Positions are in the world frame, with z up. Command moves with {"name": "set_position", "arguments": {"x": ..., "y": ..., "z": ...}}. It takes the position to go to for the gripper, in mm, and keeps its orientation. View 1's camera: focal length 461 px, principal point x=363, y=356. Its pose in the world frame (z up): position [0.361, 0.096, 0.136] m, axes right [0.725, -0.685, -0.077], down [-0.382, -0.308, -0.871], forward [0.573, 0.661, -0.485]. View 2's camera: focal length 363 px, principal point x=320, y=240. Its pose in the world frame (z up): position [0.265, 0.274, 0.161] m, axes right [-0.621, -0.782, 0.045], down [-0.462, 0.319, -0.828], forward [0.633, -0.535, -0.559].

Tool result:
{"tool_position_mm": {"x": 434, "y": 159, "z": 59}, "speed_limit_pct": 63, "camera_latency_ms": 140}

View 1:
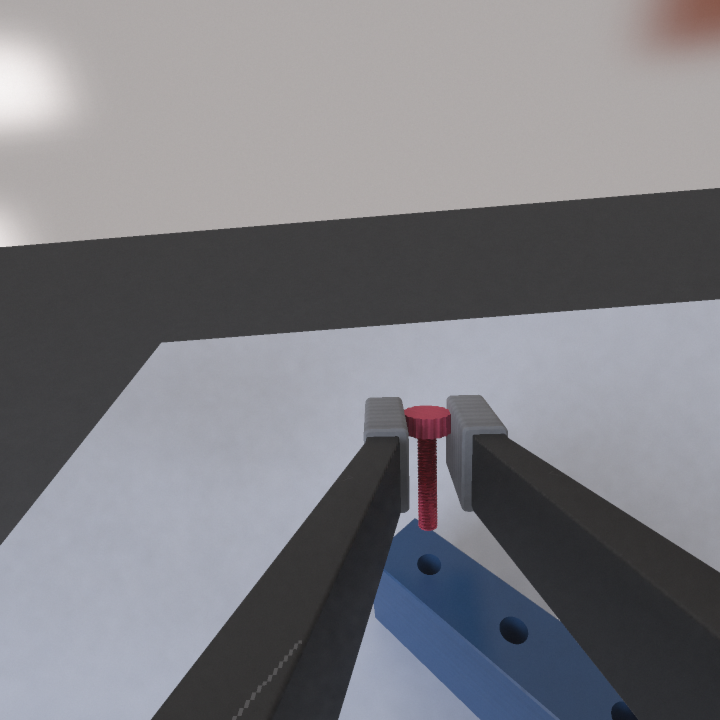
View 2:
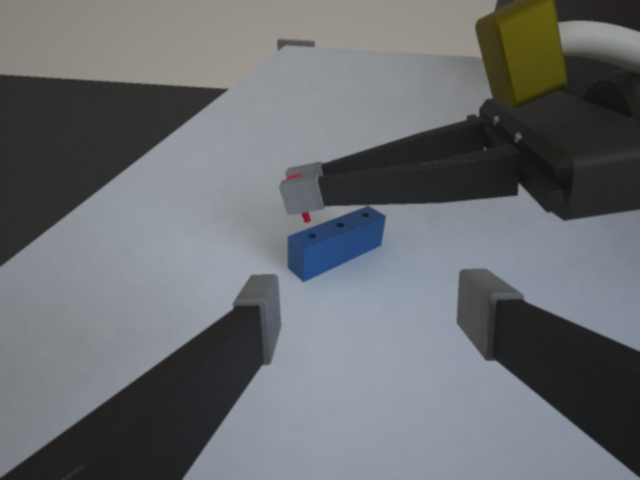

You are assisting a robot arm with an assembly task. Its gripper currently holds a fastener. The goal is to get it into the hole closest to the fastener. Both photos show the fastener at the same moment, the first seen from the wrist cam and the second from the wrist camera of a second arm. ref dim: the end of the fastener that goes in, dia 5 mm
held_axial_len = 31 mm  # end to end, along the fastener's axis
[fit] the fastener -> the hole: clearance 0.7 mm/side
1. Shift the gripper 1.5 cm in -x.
{"name": "set_position", "arguments": {"x": 419, "y": 159, "z": 59}}

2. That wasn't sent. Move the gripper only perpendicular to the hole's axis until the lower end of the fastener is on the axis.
{"name": "set_position", "arguments": {"x": 432, "y": 157, "z": 59}}
